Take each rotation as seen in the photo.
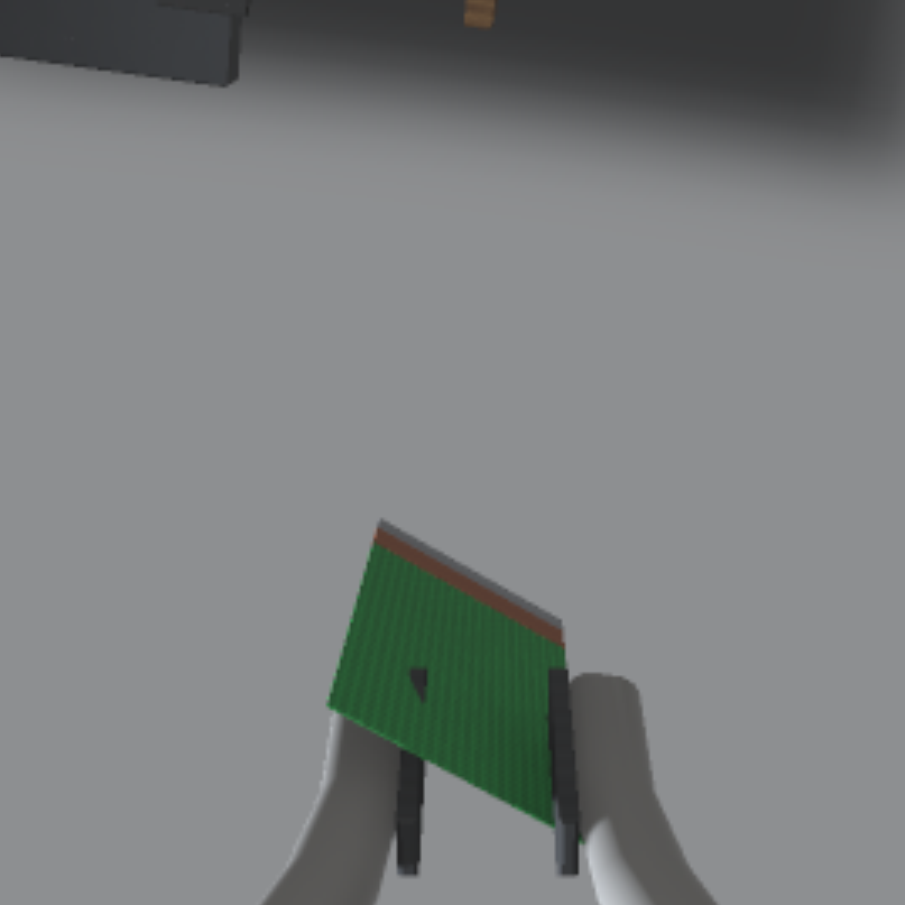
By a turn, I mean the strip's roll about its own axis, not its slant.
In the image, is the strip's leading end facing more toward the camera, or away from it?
away
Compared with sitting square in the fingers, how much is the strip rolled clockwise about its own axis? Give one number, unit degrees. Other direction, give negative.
31
